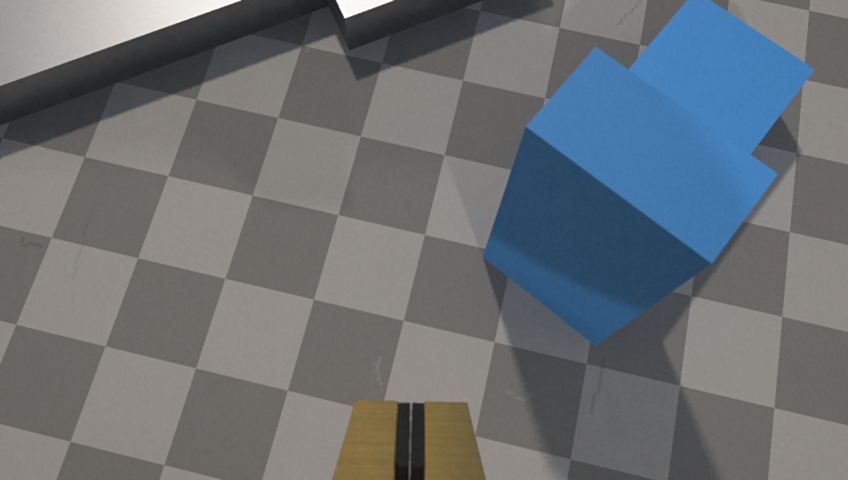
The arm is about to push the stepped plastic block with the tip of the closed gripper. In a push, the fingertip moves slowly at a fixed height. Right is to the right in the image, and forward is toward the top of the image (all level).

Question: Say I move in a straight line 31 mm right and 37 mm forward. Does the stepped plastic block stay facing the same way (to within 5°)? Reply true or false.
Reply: true

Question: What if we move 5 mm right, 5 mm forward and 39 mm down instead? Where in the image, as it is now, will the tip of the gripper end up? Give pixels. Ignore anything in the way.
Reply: (434, 418)
